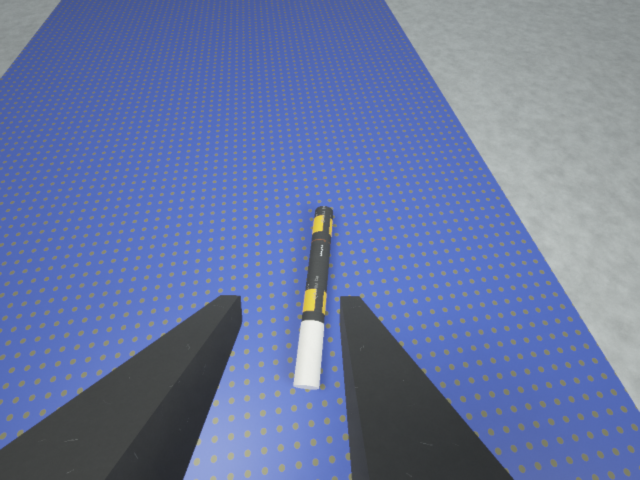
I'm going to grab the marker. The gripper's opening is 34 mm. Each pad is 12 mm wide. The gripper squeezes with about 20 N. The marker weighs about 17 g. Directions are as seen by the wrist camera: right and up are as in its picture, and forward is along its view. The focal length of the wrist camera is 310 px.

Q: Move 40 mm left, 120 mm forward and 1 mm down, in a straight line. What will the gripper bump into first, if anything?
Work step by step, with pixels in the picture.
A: Path of the gripper's tip: (290, 308) to (251, 273)
Height above the table: 118 mm to 17 mm
Nothing is in the way.
Answer: Nothing
